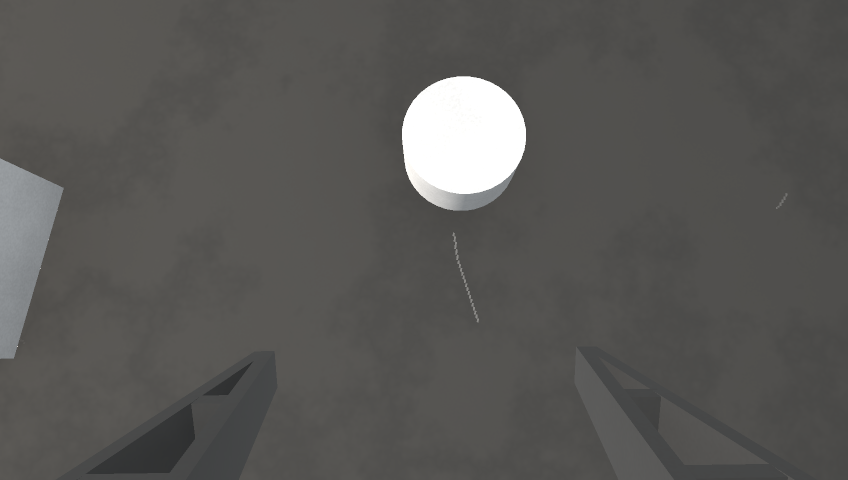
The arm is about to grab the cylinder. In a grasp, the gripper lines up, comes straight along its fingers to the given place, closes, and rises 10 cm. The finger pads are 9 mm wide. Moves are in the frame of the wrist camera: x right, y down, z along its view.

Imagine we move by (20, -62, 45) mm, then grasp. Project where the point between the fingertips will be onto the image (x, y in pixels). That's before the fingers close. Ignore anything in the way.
(490, 137)

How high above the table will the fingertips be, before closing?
16 mm

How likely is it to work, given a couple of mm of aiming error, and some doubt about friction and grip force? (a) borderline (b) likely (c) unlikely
b
